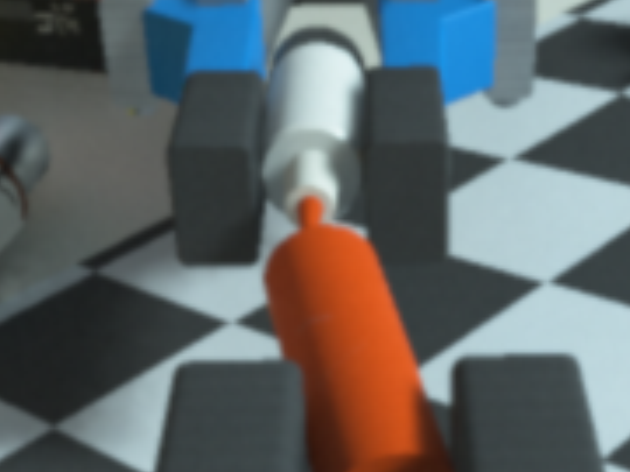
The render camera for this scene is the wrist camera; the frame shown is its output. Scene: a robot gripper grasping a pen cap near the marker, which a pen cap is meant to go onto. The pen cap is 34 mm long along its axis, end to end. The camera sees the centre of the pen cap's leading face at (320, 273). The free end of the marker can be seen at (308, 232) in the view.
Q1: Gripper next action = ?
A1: Tilt the pen cap's tail end 11.0° left and 4.3° toward the camera, pivoting on its leading end. Shift the pen cap 1 mm left and 10 mm away from the camera. Then slide it straight on.

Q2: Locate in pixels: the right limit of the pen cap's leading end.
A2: (376, 271)

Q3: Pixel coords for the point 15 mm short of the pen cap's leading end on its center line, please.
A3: (348, 365)

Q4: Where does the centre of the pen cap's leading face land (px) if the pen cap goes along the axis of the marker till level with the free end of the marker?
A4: (325, 148)

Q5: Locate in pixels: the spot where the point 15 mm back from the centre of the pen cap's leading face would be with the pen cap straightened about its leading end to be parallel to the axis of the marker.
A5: (316, 354)
